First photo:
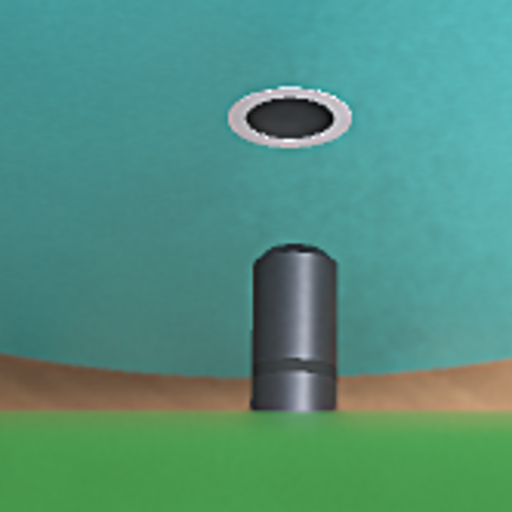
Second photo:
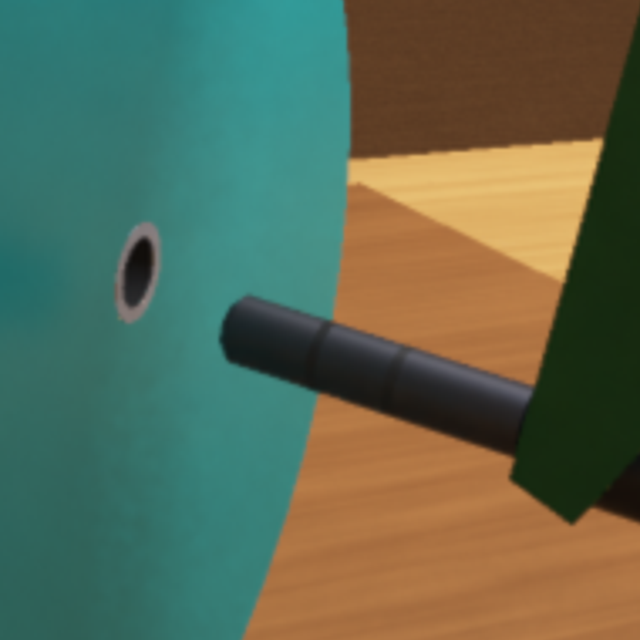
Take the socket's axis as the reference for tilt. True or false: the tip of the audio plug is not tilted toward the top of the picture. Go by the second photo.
False

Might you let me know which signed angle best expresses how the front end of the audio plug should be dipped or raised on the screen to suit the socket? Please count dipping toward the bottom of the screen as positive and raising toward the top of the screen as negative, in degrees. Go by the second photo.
+5°

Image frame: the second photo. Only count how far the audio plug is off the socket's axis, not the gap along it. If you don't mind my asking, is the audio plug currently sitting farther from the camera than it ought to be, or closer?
farther

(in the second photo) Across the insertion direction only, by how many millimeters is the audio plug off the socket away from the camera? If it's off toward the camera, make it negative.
+1.2 mm

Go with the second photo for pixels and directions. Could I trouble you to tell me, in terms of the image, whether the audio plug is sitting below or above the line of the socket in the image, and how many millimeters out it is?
Below, 2.9 mm

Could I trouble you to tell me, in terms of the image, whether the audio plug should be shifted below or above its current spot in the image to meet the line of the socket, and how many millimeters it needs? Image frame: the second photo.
Above, 2.9 mm
